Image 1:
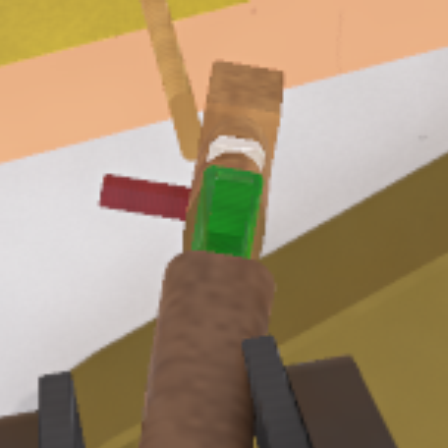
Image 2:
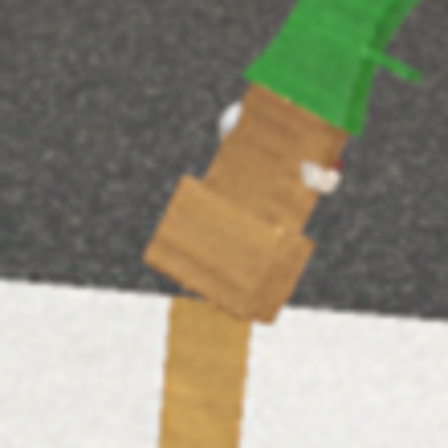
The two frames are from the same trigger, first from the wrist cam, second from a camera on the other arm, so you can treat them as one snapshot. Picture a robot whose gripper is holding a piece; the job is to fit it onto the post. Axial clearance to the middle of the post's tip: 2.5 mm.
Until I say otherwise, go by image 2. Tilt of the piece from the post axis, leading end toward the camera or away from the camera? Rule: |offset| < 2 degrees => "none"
toward
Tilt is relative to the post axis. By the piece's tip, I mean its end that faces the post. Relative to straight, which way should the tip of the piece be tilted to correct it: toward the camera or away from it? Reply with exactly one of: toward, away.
away
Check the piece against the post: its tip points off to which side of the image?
Left
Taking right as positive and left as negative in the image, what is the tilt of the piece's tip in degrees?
-21°
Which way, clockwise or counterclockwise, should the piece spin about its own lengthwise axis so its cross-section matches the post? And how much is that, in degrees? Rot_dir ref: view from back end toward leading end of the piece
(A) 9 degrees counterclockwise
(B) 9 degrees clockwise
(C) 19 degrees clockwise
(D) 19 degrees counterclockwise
D
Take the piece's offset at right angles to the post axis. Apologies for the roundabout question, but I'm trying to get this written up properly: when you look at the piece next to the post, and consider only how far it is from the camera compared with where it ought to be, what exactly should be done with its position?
Move it farther from the camera
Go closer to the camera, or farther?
Farther.
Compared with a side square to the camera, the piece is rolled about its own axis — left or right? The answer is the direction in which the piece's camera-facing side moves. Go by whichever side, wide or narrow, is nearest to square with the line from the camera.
left
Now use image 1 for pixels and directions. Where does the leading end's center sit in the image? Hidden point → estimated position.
(238, 127)
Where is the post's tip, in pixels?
(188, 127)
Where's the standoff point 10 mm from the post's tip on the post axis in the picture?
(209, 204)
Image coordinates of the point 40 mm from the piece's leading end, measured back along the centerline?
(203, 379)
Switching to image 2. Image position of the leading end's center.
(207, 294)
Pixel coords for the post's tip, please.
(211, 306)
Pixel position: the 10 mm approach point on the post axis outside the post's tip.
(220, 205)
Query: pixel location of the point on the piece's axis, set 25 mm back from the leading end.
(328, 52)
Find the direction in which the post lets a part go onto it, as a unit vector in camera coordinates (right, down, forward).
[-0.12, 0.94, 0.32]
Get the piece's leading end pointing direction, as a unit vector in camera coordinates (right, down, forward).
[-0.45, 0.88, 0.16]
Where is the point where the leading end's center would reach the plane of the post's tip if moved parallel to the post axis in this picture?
(205, 319)
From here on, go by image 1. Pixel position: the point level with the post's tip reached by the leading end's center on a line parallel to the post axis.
(233, 109)
